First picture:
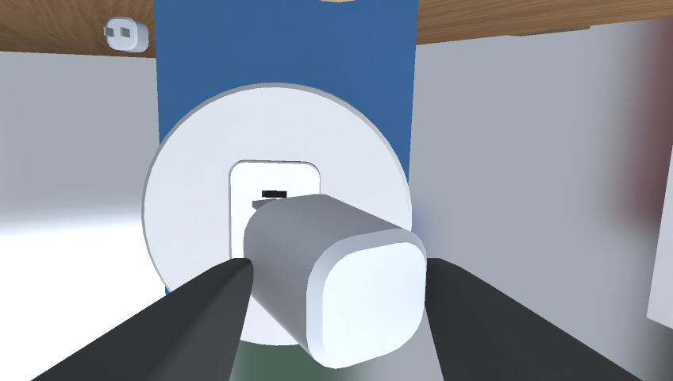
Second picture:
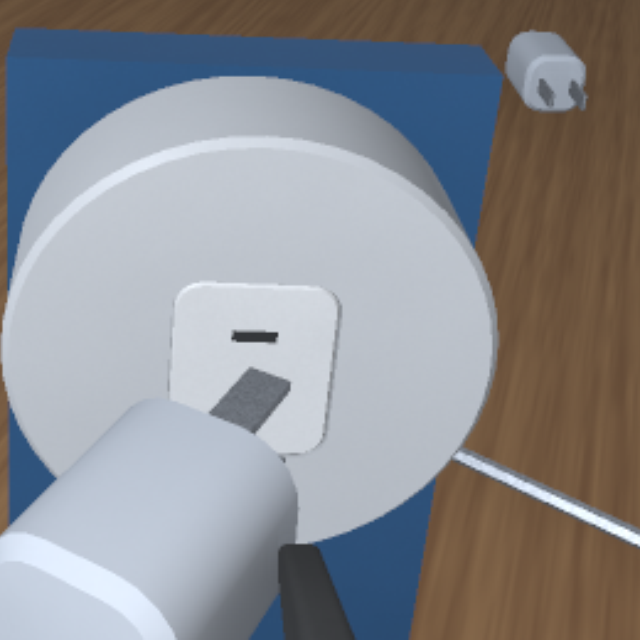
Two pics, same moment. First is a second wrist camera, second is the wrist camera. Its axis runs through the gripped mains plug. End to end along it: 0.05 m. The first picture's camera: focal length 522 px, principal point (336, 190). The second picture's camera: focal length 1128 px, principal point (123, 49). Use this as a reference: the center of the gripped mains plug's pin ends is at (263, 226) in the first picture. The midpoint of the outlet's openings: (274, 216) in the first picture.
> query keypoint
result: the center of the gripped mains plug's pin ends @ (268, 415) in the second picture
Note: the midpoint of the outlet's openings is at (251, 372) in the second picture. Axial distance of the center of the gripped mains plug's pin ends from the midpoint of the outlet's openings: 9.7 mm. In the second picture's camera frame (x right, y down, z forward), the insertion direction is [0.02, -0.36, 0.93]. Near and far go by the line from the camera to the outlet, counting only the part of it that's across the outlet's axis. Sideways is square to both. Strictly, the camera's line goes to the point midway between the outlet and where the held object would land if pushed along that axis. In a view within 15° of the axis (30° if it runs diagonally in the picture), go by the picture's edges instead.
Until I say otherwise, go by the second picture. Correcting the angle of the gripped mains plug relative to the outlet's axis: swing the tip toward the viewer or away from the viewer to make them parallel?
toward

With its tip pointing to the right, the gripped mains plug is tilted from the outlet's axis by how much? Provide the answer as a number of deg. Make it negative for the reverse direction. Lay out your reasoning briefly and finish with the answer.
Tip at (268, 415)
30 mm back along its center line: (162, 545)
If it were straight, that would be at (293, 585)
The difference has a component of 125.7 px to the left
At about 8.41 px/mm, that's 125.7 / 8.41 = 14.9 mm
Its rear end leans asin(14.9 / 30) = 30° that way, so its tip points to the right
Final answer: 30

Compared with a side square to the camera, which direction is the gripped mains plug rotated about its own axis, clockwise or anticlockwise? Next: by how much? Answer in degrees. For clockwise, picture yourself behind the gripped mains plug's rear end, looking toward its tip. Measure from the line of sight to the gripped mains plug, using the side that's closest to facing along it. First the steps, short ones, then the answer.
Across its tip, its midline runs from (248, 407) to (288, 423)
Square to the camera, that would run from (251, 400) to (285, 431)
So it's rolled about 28° anticlockwise
Final answer: 28 degrees anticlockwise
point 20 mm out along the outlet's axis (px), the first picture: (264, 237)
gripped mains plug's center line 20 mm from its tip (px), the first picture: (299, 250)
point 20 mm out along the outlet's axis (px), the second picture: (264, 466)
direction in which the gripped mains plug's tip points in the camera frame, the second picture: [0.53, -0.26, 0.81]
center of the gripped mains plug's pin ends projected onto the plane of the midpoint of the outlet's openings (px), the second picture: (262, 372)
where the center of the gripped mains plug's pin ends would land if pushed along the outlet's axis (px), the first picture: (268, 216)

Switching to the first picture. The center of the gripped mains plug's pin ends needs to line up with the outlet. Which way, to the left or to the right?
right

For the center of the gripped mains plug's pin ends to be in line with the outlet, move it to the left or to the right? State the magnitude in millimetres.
1.4 mm right
